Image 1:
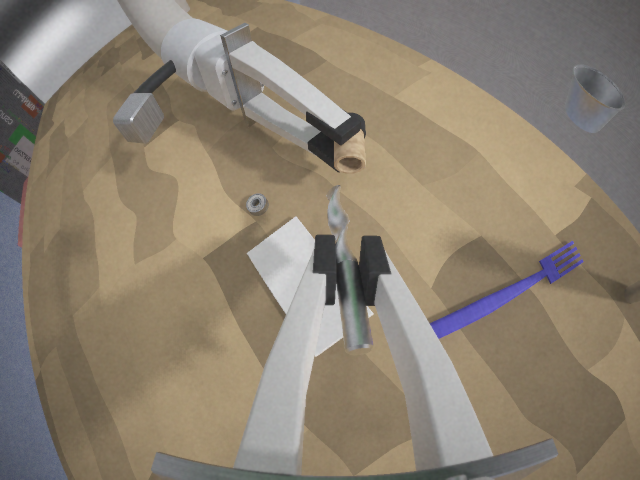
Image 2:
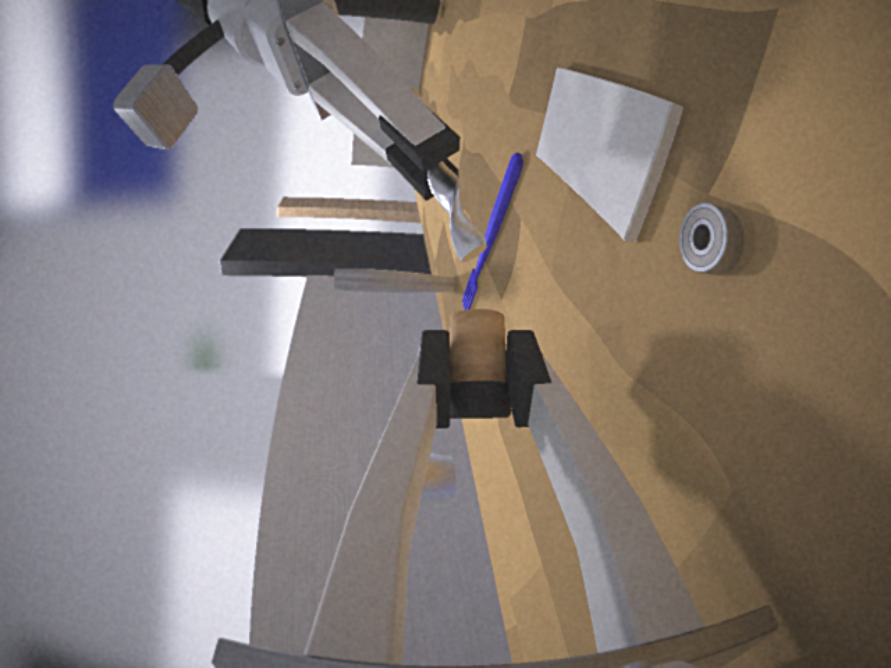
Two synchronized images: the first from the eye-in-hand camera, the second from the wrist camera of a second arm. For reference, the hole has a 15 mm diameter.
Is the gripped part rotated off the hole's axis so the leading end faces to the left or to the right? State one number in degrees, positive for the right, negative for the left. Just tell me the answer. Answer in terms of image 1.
-7.5

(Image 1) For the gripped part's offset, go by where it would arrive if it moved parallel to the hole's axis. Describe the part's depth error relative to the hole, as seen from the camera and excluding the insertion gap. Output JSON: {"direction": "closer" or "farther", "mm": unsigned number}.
{"direction": "closer", "mm": 2}

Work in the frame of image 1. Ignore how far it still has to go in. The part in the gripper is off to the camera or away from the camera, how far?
To the camera, 2 mm.

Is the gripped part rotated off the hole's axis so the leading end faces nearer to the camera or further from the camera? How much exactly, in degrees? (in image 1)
further, 17.2°

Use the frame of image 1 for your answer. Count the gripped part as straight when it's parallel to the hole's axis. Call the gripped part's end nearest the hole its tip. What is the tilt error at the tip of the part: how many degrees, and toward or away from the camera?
17.2° away from the camera

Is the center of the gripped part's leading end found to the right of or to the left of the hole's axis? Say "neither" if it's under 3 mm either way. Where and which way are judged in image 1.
left

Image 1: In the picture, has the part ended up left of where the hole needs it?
Yes

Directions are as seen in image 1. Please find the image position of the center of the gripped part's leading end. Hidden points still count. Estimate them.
(333, 191)

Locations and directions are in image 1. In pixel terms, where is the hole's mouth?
(349, 165)

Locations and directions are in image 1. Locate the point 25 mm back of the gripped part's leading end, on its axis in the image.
(338, 222)

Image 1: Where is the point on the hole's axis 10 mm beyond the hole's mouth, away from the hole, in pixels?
(350, 178)

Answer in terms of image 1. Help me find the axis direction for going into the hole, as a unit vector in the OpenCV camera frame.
[0.03, -0.93, 0.36]

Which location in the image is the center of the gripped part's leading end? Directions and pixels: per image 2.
(473, 253)

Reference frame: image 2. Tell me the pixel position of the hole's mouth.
(477, 316)

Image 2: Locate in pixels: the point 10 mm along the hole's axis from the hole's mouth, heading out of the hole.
(476, 290)

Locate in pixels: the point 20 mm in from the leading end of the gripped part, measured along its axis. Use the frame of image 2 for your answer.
(456, 211)

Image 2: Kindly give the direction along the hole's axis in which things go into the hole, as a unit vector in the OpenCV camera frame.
[0.00, 0.97, -0.22]

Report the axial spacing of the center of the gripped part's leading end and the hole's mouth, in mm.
21 mm

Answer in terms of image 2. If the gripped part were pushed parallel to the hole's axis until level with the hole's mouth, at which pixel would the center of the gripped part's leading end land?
(475, 308)

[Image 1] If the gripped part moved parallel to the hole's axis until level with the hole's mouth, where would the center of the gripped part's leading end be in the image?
(333, 163)

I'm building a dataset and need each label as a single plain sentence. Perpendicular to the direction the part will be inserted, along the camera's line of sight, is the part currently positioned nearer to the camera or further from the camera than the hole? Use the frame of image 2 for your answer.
It is positioned nearer to the camera.

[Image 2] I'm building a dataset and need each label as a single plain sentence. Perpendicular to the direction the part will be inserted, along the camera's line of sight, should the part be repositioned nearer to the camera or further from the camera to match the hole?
It should be repositioned further from the camera.

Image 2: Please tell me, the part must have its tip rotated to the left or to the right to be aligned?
To the left.

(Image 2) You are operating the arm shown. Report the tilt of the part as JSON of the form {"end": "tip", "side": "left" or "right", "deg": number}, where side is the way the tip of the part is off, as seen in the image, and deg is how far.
{"end": "tip", "side": "right", "deg": 18.0}
